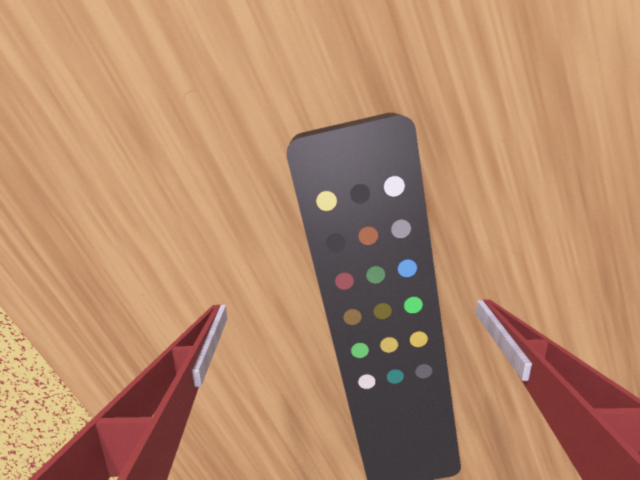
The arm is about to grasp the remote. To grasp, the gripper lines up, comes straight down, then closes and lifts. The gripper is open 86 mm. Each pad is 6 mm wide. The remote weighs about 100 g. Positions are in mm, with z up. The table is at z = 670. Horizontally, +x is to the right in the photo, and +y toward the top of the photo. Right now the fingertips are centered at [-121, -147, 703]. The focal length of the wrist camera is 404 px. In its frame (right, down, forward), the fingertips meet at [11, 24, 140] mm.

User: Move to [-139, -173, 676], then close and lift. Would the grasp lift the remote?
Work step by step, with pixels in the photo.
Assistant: Open fingertips: [202, 333] and [402, 329]
Their height above the table: 6 mm
Way in: a finger hits the remote at [410, 349].
Answer: No

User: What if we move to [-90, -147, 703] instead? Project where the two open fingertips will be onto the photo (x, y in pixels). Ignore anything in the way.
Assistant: [317, 311] and [566, 306]

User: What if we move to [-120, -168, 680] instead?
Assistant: [243, 327] and [449, 323]

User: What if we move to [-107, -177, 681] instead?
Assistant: [276, 347] and [479, 343]

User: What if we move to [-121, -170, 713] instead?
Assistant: [226, 385] and [476, 380]

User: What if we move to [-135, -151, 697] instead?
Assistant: [192, 312] and [428, 307]
